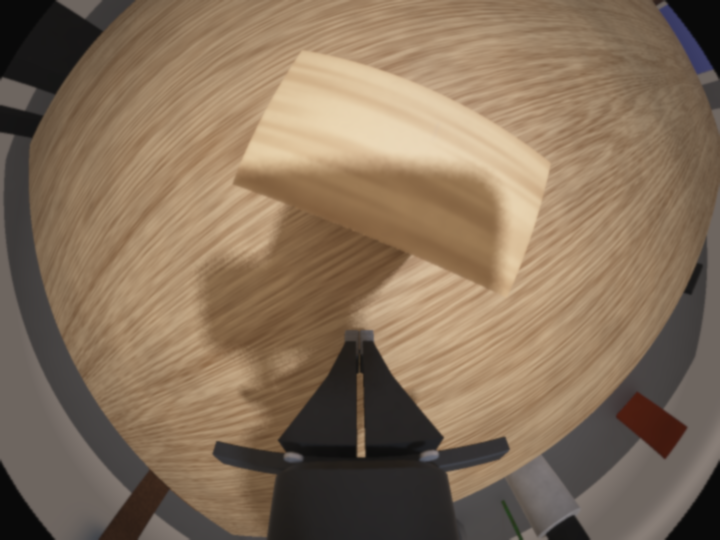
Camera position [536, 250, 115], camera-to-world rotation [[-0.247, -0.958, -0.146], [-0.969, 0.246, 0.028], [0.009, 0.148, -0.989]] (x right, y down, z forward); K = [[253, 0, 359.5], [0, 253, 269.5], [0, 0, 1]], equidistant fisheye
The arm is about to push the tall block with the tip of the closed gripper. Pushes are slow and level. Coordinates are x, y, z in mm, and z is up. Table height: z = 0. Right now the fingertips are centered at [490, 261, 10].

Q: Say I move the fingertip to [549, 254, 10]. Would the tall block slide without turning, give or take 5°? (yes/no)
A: no
